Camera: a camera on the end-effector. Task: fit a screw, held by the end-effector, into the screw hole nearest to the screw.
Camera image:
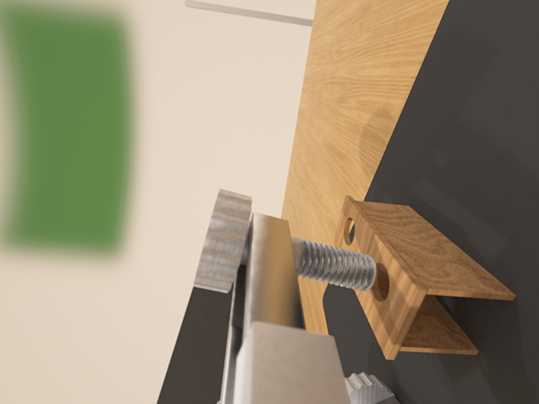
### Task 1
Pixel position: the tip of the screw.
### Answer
(366, 273)
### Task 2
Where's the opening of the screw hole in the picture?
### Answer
(379, 281)
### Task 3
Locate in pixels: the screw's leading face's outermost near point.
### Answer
(376, 274)
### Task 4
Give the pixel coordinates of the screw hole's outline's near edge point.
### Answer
(389, 283)
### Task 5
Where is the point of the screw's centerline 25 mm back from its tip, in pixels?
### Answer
(324, 263)
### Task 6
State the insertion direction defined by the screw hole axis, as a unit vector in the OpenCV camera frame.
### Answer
[0.99, 0.10, 0.09]
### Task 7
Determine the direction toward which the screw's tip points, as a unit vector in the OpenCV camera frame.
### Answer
[0.95, 0.26, 0.17]
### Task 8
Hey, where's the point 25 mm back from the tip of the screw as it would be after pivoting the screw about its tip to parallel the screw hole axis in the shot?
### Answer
(321, 269)
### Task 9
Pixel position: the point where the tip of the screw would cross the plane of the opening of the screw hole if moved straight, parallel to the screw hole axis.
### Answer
(377, 274)
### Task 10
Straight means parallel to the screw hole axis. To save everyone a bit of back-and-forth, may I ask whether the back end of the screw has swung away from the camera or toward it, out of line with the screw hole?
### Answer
Toward
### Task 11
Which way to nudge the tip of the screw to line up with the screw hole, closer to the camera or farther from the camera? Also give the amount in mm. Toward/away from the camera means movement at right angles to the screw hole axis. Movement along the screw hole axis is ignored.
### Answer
1 mm closer
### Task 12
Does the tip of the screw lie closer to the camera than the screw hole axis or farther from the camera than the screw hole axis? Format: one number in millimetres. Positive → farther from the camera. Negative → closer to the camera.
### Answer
1
